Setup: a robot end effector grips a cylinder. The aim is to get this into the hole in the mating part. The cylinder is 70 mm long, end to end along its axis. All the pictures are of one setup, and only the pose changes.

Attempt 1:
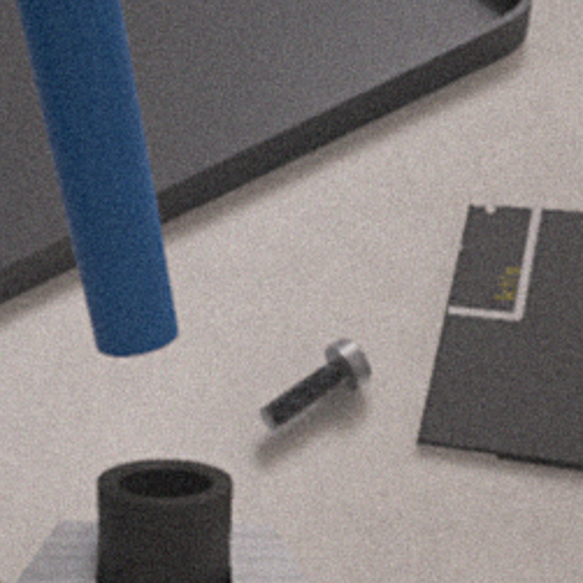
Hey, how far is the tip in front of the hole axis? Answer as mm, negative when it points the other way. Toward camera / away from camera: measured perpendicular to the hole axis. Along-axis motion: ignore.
3
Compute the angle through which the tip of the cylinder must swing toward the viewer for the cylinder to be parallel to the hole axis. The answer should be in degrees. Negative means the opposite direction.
12

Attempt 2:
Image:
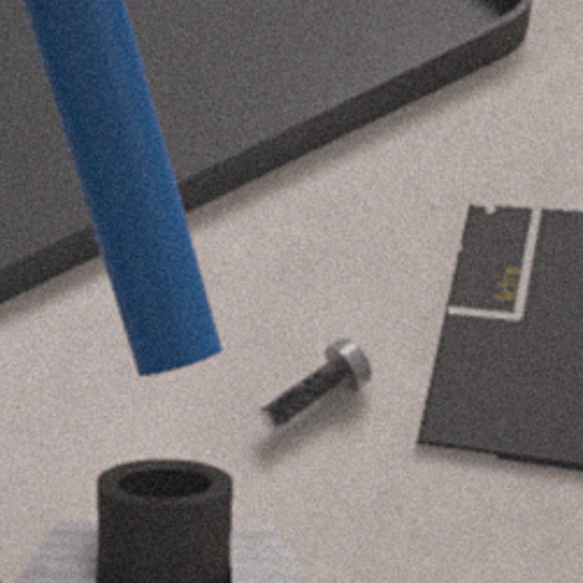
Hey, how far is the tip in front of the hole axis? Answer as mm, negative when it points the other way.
7
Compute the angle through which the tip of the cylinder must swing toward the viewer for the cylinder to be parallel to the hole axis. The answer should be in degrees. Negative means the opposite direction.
-5

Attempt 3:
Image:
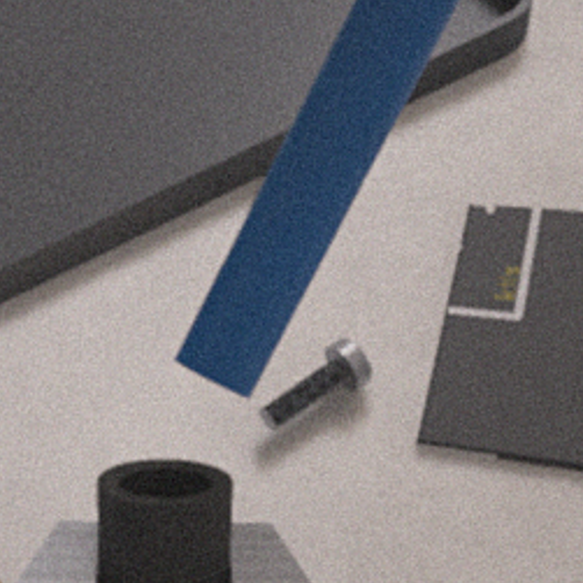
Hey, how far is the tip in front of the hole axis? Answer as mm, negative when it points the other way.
5
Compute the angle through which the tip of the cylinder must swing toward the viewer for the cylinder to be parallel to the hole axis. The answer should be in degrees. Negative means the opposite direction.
-9

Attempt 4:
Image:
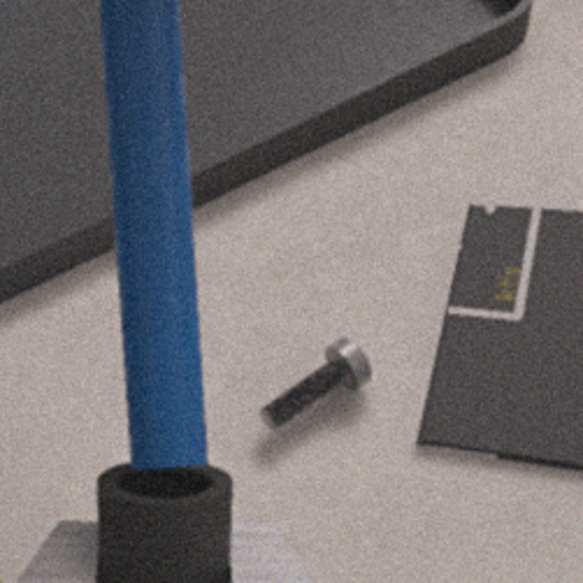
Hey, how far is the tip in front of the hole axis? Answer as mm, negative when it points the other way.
0
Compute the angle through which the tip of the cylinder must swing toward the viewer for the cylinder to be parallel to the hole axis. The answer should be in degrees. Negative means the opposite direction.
-19

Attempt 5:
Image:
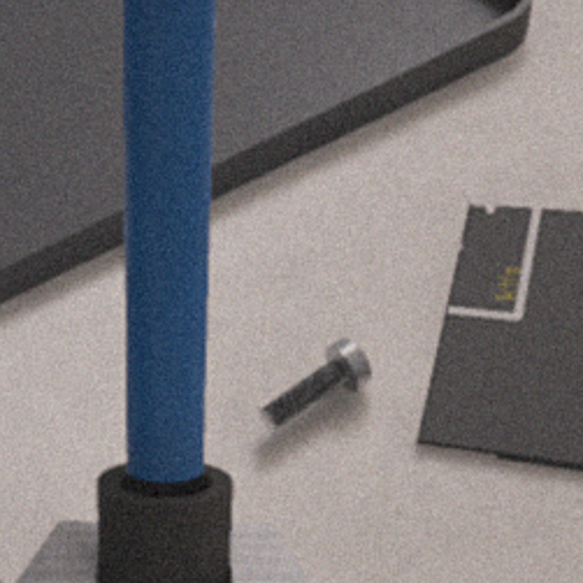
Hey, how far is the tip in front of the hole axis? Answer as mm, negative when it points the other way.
0
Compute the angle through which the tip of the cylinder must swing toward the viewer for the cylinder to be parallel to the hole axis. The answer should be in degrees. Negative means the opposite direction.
0

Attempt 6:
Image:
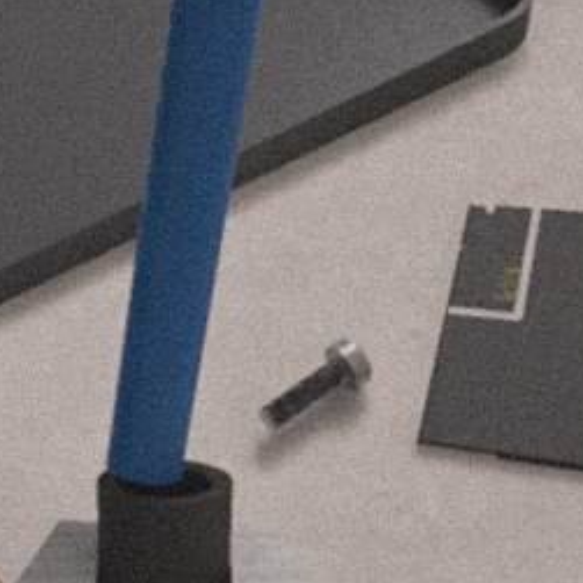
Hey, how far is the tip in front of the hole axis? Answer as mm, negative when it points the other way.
-1
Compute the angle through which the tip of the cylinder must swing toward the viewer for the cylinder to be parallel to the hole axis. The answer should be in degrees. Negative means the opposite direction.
-2

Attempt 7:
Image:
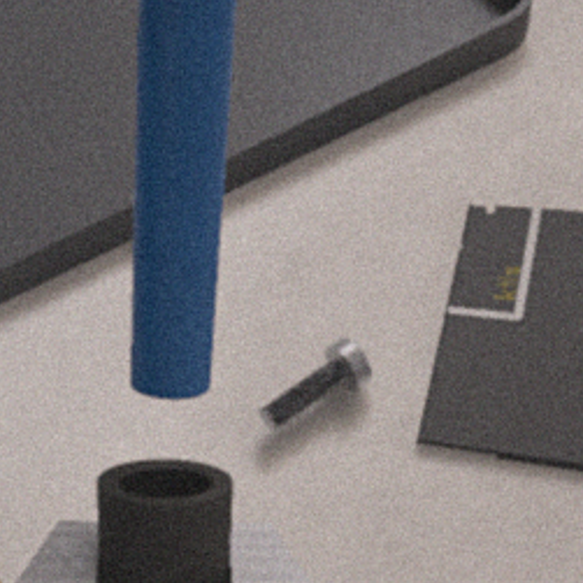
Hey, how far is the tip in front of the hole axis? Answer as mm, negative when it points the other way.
0
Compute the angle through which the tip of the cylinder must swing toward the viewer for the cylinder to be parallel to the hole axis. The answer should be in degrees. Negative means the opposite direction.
7

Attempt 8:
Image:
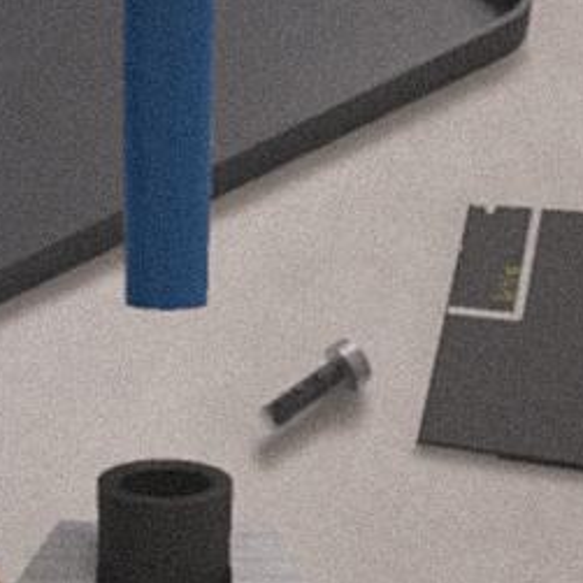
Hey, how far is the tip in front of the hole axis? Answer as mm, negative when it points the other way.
0
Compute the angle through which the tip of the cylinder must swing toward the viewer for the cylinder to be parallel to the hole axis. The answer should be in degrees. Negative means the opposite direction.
0
